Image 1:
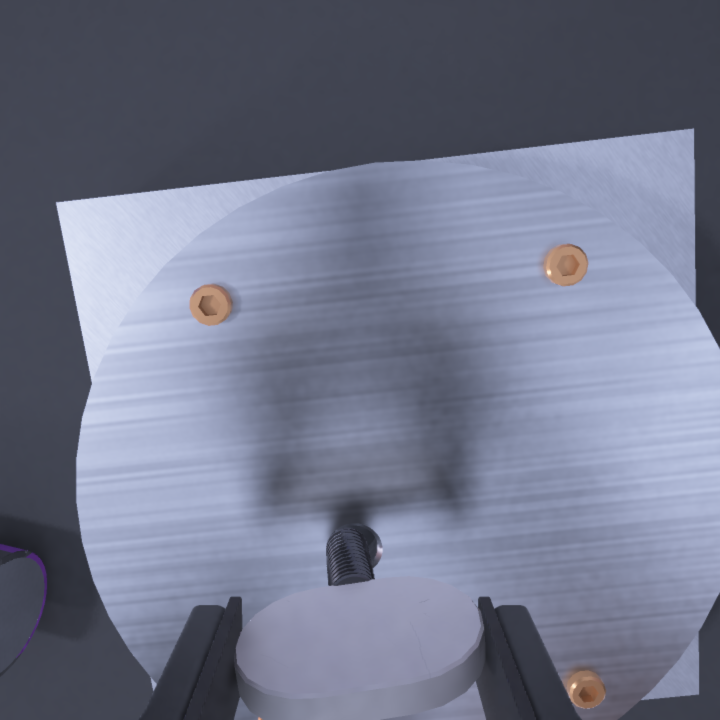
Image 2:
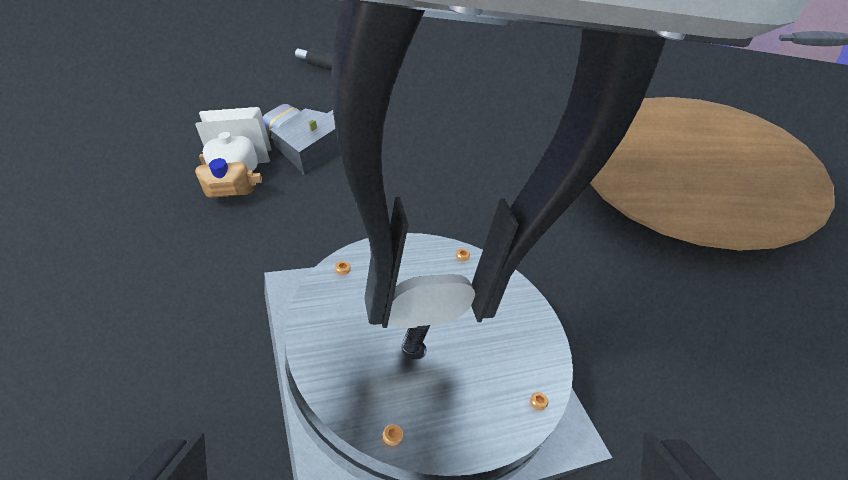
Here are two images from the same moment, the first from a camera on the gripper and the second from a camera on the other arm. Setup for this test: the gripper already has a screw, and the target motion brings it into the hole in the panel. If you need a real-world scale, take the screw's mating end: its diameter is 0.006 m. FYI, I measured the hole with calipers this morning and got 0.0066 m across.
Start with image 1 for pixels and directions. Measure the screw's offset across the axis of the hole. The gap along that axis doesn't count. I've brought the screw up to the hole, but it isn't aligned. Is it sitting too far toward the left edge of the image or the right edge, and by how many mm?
The left edge, 1.1 mm

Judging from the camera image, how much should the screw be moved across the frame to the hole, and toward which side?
1.1 mm toward the right

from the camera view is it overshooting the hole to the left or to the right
to the left

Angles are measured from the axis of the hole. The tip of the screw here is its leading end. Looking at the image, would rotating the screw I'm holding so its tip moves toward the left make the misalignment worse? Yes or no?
Yes

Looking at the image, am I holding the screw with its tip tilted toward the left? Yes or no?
Yes
